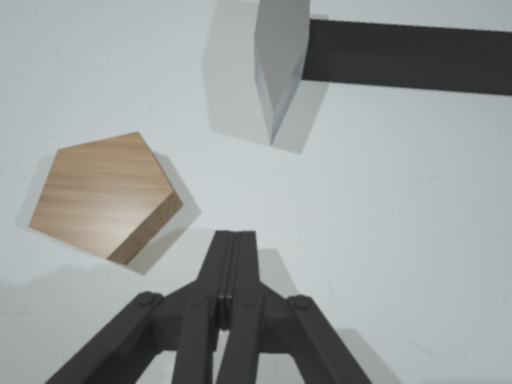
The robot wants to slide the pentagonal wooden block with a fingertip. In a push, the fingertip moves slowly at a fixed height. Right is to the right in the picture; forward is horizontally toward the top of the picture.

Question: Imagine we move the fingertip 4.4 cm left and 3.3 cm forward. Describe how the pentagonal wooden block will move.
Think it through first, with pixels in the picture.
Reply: The push goes from (236, 245) to (148, 177).
In the picture, it goes mostly left.
The center of mass is at (112, 195).
The push's line passes above the center of mass.
Pushing left, above the center of mass, turns it counterclockwise.
Answer: It slides, and turns counterclockwise by about 25° (seen from above).

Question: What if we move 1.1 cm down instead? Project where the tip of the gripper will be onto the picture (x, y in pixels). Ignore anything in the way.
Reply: (237, 249)
